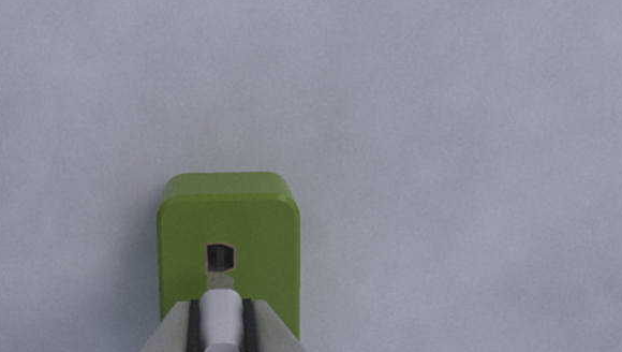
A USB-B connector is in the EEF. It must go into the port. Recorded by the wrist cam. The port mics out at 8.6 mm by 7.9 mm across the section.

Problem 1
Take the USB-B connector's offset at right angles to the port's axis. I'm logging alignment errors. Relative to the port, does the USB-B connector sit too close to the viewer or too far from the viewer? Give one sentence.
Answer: It sits too far from the viewer.
